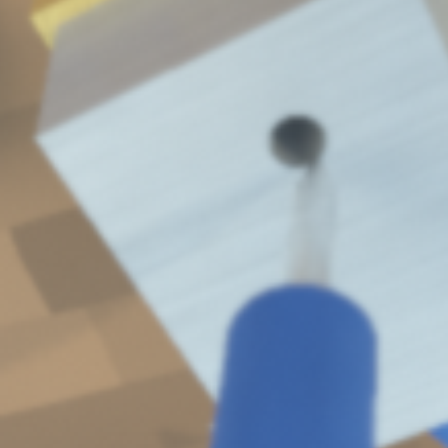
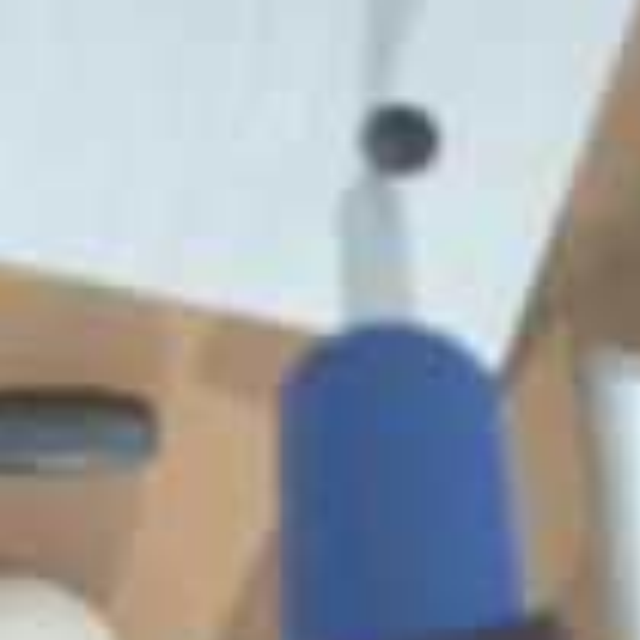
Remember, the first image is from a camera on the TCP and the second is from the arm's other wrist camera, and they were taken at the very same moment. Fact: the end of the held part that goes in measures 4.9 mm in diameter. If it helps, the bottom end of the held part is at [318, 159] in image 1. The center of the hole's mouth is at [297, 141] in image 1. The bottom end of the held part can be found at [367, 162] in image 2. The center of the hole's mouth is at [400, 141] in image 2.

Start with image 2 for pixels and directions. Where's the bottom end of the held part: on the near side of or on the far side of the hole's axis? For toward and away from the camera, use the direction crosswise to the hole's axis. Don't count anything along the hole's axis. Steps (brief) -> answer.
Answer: Image 2: leading end at [367, 162], hole at [400, 141]
Image 1: leading end at [318, 159], hole at [297, 141]
Let g be the gap along the axis, d the offset away from image 2's camera, and s the offset to the right in image 2
s ≈ -2.3 mm
In image 2 it looks 1.4 mm out along the axis: 0.53 g + 0.85 d + 0.01 s = 1.4
In image 1 it looks 1.8 mm out along the axis: 0.5 g - 0.56 d - 0.66 s = 1.8
Solving: g = 1.4 mm, d = 0.8 mm
Answer: far side
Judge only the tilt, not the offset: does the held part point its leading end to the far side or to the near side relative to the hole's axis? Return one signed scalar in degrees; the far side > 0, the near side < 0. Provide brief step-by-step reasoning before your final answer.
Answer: If it were straight, the held part would be seen about 32° from end-on
It's seen about 29° from end-on
Its tail end leans 32 - 29 = 3° to the near side, so its leading end points to the far side
Answer: 3
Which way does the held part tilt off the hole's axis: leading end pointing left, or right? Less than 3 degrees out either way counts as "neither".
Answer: neither
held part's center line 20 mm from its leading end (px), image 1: [308, 276]
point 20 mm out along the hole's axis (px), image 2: [402, 312]
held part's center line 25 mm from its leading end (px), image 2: [382, 365]
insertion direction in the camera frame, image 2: [0.00, -0.74, 0.67]
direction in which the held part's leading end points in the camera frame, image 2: [-0.04, -0.70, 0.71]
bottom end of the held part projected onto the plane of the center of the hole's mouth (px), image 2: [367, 151]
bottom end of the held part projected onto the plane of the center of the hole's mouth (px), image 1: [318, 152]
